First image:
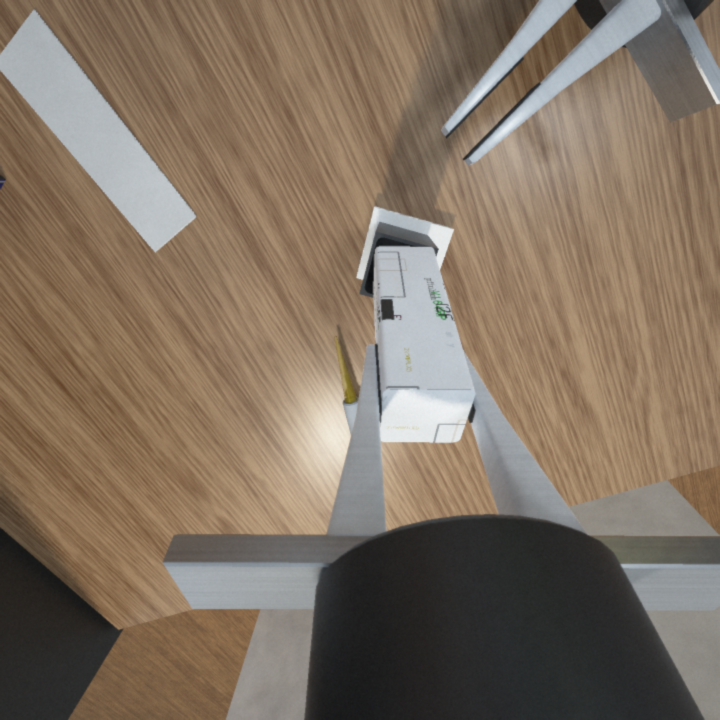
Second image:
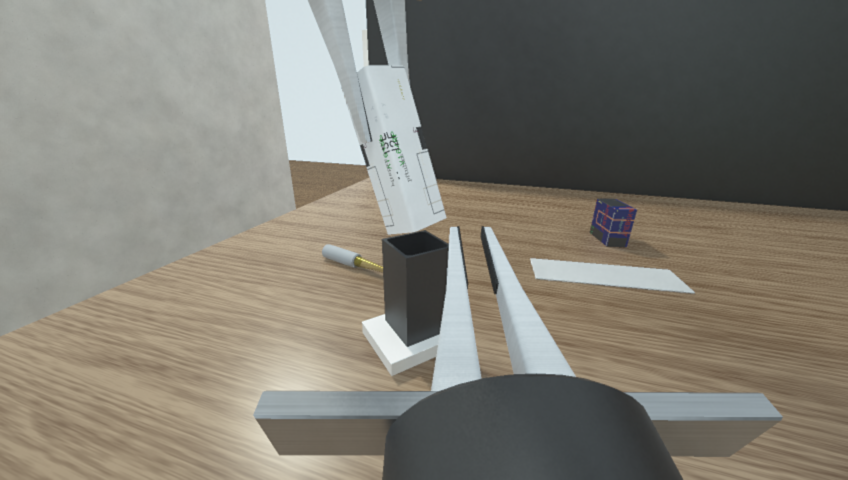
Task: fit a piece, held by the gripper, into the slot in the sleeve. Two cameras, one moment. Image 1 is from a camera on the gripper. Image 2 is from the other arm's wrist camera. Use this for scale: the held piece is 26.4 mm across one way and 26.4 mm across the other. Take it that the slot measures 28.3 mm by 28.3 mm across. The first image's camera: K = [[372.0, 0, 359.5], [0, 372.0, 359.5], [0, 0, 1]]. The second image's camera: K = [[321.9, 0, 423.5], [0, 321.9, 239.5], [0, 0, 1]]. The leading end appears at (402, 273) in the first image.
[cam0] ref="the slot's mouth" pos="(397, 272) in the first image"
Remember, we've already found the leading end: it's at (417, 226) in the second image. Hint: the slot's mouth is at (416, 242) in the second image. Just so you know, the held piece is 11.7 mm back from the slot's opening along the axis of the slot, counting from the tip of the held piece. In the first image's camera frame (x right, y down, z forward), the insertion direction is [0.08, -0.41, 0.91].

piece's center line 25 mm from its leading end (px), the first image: (407, 304)
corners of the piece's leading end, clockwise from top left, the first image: (375, 246), (434, 246), (426, 296), (373, 296)
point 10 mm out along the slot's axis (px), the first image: (398, 276)
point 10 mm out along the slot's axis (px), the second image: (416, 227)
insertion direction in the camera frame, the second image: [-0.01, 0.92, 0.39]
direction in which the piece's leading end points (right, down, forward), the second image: [0.28, 0.94, 0.19]
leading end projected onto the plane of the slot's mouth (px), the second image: (416, 244)
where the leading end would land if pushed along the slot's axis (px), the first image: (401, 268)

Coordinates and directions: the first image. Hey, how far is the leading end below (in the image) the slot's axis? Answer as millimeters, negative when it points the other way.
-2.0

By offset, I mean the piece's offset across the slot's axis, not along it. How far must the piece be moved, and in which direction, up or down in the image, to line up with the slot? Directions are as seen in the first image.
2.0 mm down

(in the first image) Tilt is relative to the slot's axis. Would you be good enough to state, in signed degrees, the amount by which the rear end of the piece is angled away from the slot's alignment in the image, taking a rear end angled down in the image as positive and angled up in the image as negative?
+20°

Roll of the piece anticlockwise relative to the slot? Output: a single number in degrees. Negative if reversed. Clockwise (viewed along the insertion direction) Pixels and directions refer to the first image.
13

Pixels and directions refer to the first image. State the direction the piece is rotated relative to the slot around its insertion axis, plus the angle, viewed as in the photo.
counterclockwise, 13°

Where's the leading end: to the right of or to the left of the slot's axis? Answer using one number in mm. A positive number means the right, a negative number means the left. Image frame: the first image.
1.9

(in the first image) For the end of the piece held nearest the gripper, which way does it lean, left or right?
right

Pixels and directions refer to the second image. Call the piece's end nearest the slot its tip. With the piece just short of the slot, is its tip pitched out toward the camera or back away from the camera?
Out toward the camera

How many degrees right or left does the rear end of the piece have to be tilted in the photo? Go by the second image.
17° right.

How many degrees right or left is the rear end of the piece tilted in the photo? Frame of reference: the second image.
17° left.
